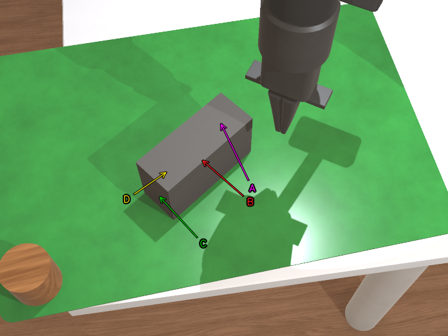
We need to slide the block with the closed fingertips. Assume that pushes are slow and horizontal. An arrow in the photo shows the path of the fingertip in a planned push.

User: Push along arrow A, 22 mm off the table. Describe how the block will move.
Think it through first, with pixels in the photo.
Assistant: The push goes from (248, 180) to (221, 124).
In the photo, it goes mostly up.
The center of mass is at (197, 156). Projected to the push's height, it's at (197, 163).
The push's line passes right of the center of mass.
Pushing up, right of the center of mass, turns it counterclockwise.
Answer: It slides, and turns counterclockwise by about 40° (seen from above).
